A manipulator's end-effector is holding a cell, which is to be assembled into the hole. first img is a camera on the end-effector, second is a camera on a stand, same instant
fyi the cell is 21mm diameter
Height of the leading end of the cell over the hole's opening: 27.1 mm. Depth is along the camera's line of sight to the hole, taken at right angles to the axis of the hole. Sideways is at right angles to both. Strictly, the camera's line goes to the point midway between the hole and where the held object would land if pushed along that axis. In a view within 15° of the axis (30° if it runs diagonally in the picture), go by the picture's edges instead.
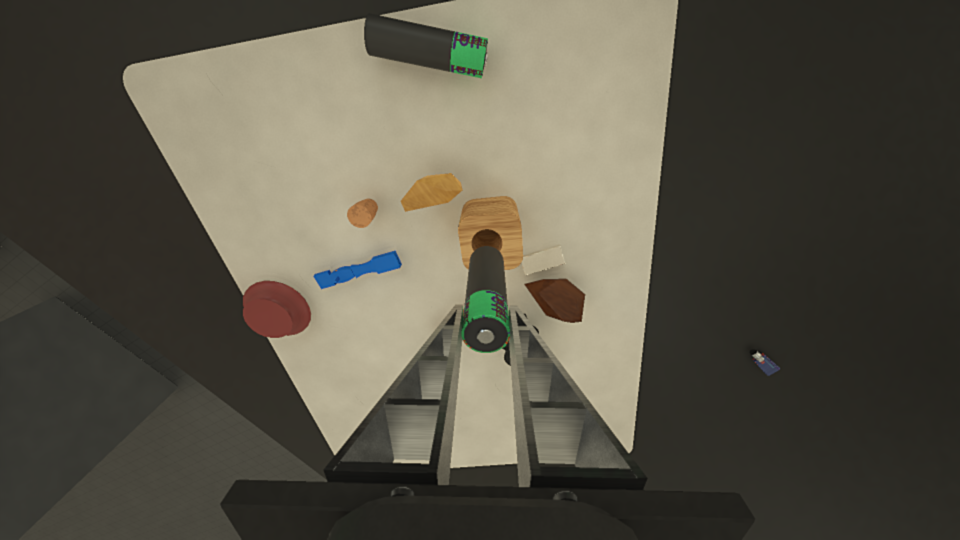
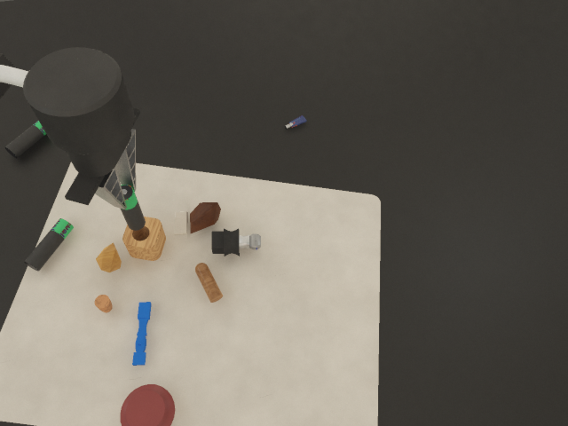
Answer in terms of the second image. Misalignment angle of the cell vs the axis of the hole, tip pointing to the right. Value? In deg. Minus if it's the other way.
-0.2
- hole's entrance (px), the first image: (486, 243)
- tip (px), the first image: (486, 261)
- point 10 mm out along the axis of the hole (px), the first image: (486, 249)
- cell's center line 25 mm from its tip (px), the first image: (486, 282)
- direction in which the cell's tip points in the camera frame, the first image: [0.02, -0.47, 0.88]
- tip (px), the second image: (136, 223)
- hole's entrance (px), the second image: (141, 233)
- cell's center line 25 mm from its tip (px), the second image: (132, 212)
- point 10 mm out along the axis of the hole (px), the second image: (139, 229)
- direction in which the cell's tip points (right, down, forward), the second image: [-0.07, 0.49, 0.87]
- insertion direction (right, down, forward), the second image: [-0.07, 0.49, 0.87]
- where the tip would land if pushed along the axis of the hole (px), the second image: (140, 233)
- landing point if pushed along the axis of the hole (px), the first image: (486, 243)

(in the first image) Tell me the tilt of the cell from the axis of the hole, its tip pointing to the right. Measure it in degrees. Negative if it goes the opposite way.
-0.1
